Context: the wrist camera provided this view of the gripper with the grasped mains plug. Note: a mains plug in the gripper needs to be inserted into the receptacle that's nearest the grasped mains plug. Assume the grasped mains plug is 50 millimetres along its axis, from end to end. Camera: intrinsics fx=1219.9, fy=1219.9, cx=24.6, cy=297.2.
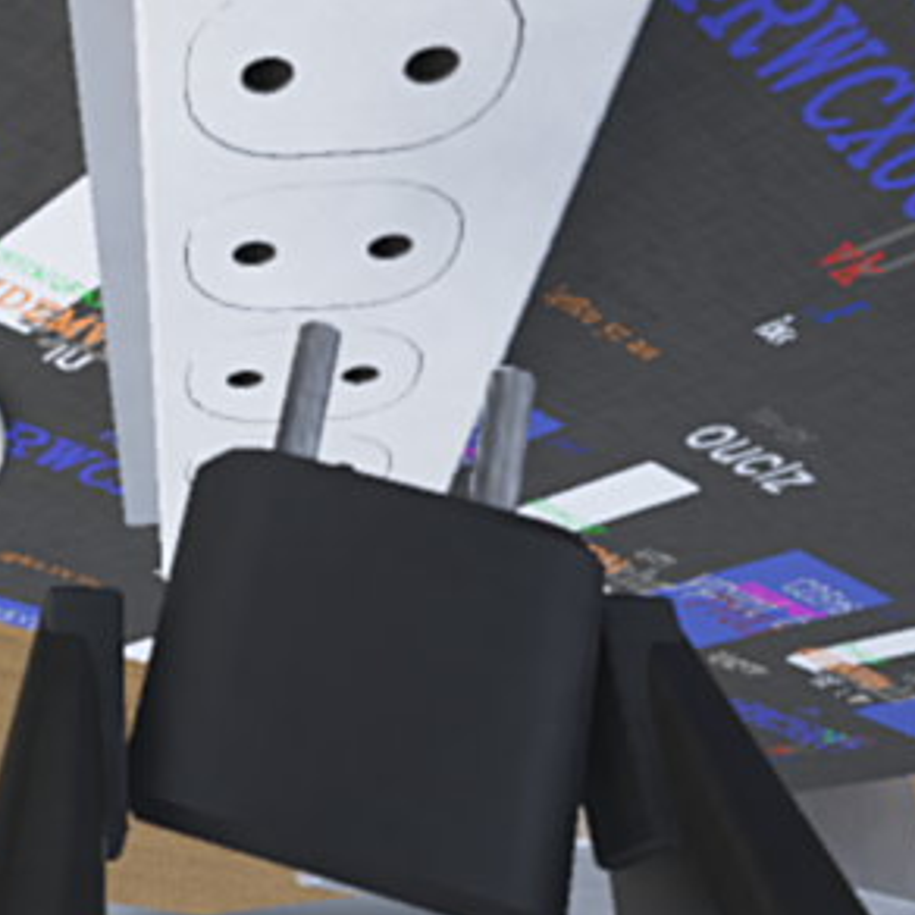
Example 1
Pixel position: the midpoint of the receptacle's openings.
x=348, y=70
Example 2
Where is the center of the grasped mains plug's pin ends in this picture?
x=415, y=349
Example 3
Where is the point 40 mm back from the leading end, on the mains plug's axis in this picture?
x=342, y=759
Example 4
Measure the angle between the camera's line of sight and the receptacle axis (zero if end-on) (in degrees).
47°
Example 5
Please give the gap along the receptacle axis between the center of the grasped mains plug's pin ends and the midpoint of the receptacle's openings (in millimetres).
38.6 mm
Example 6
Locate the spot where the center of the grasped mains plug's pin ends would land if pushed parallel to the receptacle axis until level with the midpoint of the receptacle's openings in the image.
x=364, y=69
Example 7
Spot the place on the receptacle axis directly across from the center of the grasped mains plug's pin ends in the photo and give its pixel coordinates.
x=397, y=351
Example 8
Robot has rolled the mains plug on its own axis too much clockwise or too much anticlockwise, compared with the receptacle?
clockwise
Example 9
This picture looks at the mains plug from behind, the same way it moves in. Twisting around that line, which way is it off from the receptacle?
Clockwise.
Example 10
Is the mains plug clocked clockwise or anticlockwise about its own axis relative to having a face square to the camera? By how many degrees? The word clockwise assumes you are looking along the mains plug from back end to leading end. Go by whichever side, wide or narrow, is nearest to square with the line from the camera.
clockwise, 10°
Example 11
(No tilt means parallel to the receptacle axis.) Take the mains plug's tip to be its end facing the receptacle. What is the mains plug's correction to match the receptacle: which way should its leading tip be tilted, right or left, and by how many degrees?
Left, 18 degrees
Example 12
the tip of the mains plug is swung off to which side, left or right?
right
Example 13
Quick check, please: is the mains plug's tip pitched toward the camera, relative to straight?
Yes
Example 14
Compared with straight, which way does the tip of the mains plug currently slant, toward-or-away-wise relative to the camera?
Toward the camera
